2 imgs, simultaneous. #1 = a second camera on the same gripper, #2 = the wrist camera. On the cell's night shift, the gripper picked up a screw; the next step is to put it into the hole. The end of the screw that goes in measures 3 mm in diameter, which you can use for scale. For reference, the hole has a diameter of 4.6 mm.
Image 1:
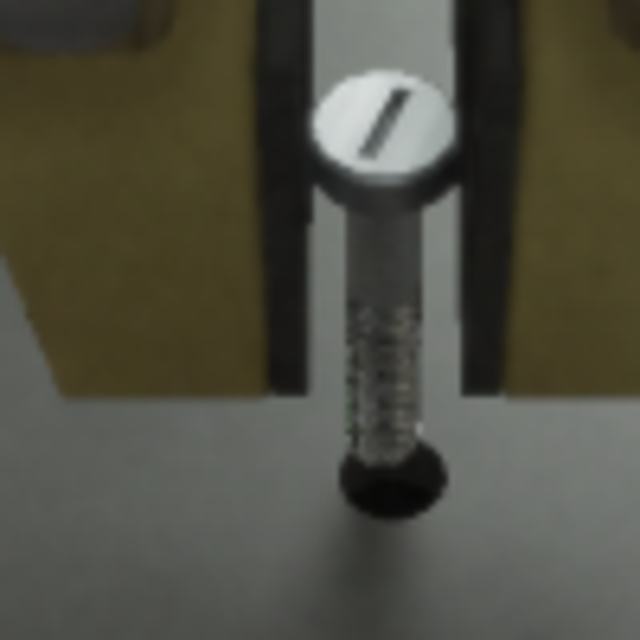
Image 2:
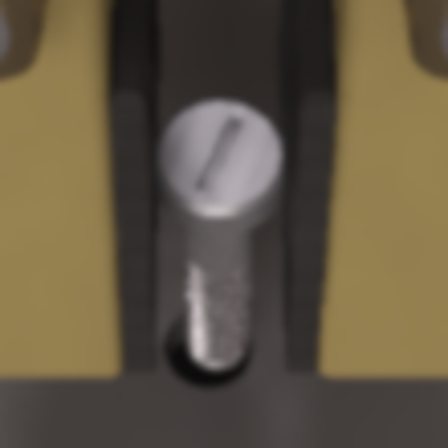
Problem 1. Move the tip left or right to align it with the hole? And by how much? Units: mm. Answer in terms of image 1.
0 mm
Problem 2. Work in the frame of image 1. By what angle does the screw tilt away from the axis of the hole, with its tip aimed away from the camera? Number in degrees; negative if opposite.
0
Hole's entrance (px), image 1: (392, 476)
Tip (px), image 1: (382, 439)
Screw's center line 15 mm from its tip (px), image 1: (384, 194)
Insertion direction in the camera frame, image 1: [0.00, 0.66, 0.75]
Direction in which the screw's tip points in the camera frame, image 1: [0.00, 0.66, 0.75]
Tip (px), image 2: (217, 342)
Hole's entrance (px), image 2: (208, 347)
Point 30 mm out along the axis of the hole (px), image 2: (210, 23)
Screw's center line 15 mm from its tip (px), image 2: (219, 197)
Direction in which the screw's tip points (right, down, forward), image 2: [0.00, 0.46, 0.89]
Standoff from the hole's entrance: 2 mm
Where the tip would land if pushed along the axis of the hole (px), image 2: (217, 357)
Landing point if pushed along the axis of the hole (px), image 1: (382, 465)
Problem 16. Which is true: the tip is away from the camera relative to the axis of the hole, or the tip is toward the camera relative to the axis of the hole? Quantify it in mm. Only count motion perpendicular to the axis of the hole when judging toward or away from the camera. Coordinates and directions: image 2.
Toward, 1 mm
